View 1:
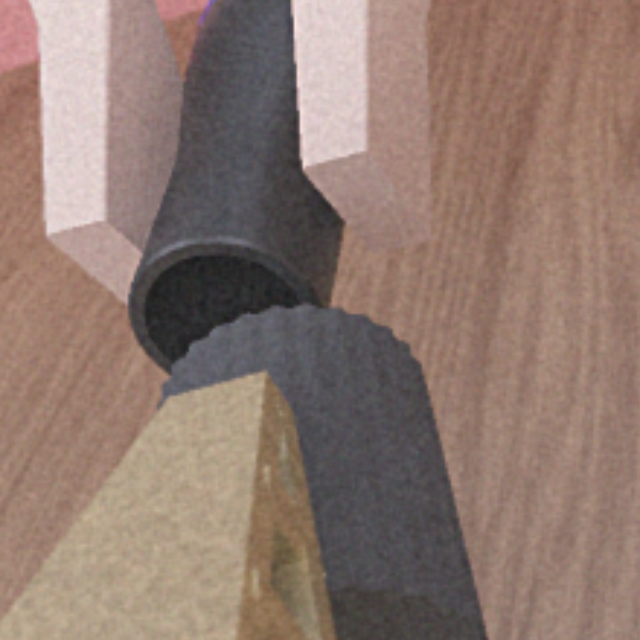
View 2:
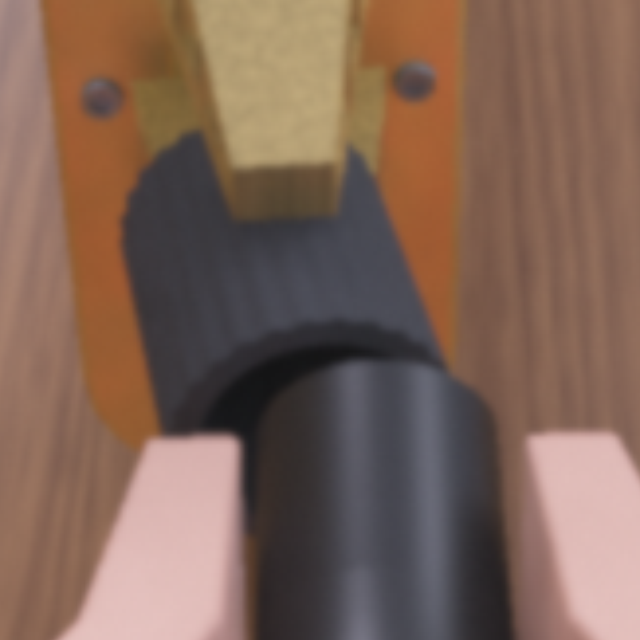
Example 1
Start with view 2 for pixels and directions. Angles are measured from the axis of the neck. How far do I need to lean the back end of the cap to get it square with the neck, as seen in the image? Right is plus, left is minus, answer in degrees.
11°
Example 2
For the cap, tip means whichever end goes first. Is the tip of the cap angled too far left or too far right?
Too far right
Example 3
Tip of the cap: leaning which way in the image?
Right
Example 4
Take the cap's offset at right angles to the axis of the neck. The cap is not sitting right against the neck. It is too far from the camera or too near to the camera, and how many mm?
Too far from the camera, by 6.5 mm.
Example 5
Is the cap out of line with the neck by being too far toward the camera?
No
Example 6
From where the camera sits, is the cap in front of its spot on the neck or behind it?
behind
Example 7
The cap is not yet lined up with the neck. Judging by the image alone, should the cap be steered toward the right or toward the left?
Toward the right
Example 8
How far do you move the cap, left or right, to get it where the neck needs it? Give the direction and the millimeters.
4.8 mm right
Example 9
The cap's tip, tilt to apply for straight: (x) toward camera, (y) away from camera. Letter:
y
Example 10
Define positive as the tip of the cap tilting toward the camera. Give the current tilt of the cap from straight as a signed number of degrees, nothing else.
8
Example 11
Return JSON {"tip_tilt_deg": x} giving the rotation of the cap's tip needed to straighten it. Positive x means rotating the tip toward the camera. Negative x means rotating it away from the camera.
{"tip_tilt_deg": -8}
